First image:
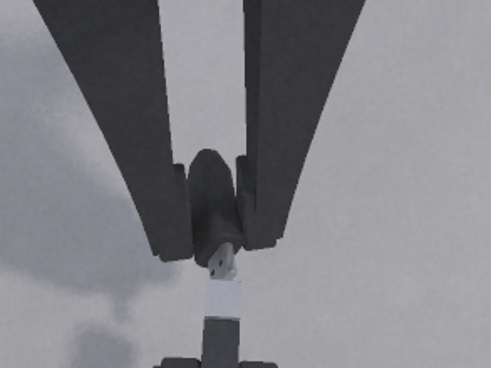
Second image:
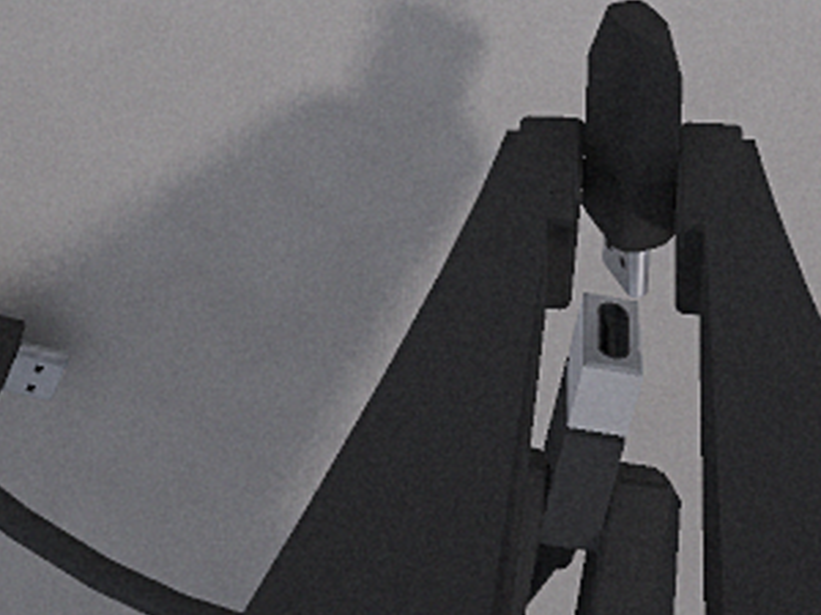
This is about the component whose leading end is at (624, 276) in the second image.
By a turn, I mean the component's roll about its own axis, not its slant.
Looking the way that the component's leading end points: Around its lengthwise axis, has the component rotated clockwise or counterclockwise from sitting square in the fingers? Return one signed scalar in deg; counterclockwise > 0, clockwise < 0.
28
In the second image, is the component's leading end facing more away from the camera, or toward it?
away
